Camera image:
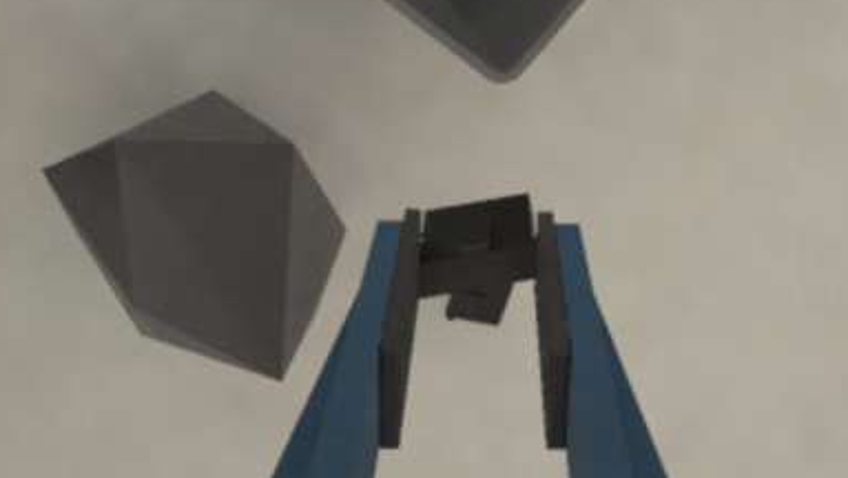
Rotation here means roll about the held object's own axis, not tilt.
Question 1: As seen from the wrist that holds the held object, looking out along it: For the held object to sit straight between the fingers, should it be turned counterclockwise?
No
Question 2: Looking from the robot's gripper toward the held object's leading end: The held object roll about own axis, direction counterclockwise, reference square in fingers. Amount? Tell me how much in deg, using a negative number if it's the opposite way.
+12
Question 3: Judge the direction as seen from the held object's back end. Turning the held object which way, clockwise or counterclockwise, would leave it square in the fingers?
Clockwise
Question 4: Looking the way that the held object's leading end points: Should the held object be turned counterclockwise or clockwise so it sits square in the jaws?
Clockwise
